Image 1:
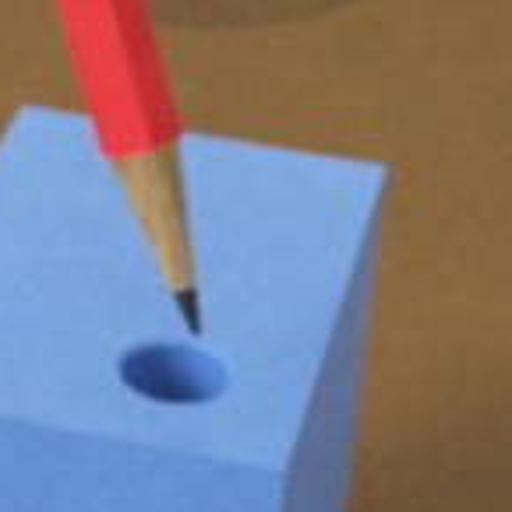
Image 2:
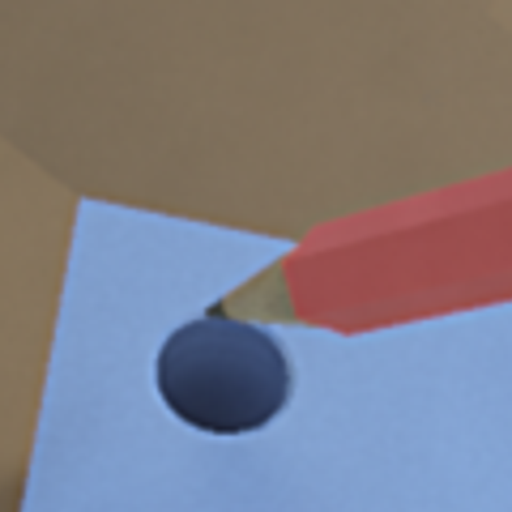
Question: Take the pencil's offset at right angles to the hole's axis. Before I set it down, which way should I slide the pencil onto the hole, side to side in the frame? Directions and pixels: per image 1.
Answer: Left
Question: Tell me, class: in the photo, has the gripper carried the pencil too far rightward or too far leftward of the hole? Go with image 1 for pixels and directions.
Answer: It has carried it too far rightward.
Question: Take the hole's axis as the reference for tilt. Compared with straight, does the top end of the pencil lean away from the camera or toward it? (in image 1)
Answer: away
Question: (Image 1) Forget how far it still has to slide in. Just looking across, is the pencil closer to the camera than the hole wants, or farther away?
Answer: closer
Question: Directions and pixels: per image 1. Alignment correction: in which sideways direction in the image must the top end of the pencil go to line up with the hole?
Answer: Right
